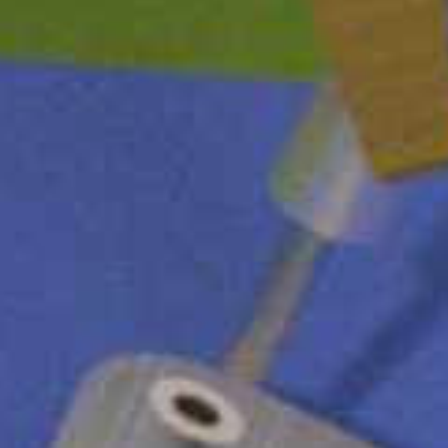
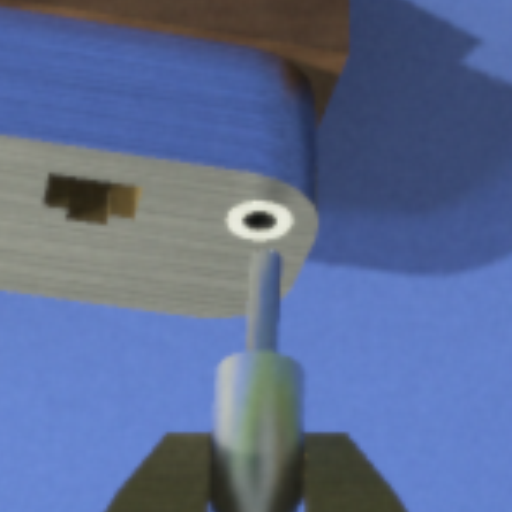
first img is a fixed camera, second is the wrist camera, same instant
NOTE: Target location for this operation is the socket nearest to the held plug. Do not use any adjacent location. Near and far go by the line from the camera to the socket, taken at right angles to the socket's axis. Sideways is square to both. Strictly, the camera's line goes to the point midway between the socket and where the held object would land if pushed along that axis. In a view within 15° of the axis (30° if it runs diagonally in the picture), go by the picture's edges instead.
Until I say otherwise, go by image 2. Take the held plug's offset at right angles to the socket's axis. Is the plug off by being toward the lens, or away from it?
Away from the lens, 2 mm.

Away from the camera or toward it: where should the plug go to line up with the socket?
Toward it

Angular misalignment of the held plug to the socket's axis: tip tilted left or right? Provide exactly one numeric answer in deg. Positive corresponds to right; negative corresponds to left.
2

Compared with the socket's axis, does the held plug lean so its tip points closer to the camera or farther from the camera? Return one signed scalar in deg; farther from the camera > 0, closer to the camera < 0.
1
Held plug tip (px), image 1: (237, 374)
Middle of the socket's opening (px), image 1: (196, 410)
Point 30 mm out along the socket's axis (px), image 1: (358, 115)
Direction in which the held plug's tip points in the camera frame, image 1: [-0.29, 0.70, 0.65]
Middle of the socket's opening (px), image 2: (259, 220)
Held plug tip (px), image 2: (266, 254)
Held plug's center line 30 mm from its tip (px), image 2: (256, 462)
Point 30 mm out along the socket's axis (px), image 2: (259, 426)
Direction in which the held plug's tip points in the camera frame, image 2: [0.05, -0.74, 0.67]
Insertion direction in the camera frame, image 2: [0.01, -0.75, 0.66]
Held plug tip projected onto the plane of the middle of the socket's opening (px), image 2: (266, 229)
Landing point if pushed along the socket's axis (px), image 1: (216, 412)

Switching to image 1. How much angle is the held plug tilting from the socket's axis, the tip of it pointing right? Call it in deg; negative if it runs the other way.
0

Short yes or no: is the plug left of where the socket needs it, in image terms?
No

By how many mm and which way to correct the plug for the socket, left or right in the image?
2 mm left
